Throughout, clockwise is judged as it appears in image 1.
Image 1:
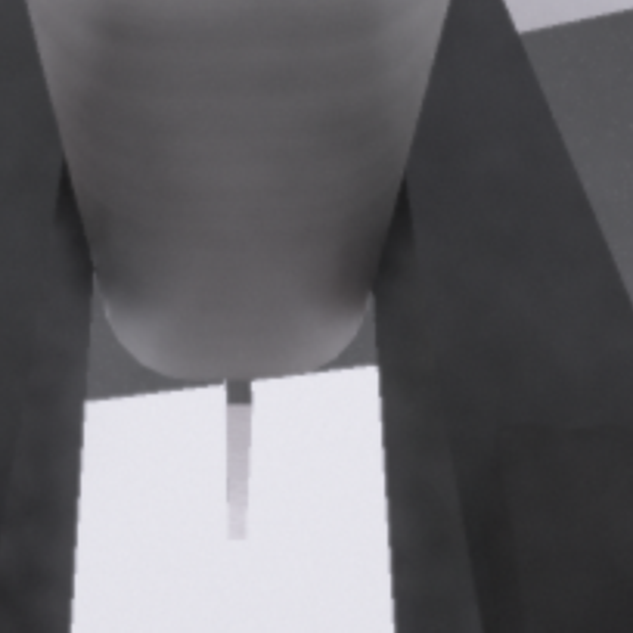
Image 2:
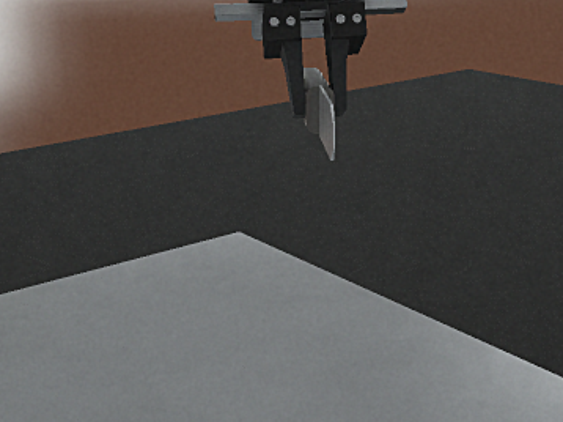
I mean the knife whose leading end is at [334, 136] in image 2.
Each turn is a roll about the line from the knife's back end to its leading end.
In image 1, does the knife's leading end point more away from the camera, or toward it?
away

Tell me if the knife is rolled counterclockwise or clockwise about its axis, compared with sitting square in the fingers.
counterclockwise

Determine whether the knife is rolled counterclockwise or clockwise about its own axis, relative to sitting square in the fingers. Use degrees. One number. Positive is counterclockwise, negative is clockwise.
1.7
